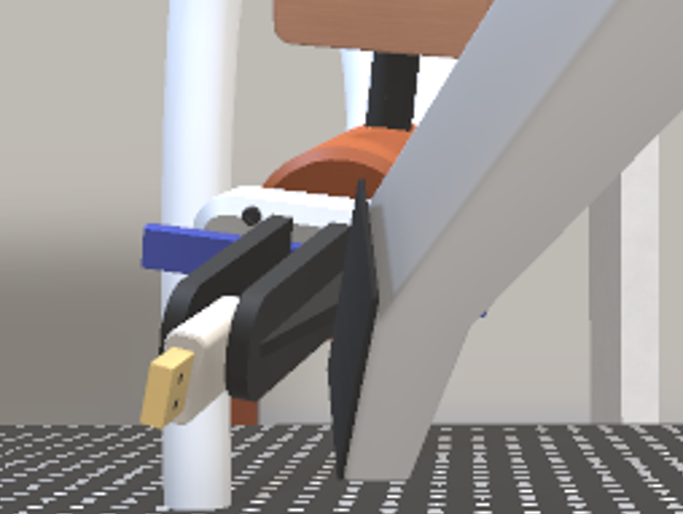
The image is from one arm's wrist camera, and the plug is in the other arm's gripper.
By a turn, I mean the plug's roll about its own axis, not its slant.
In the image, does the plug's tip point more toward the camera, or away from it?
toward
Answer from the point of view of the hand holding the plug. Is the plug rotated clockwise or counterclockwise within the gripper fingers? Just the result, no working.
counterclockwise
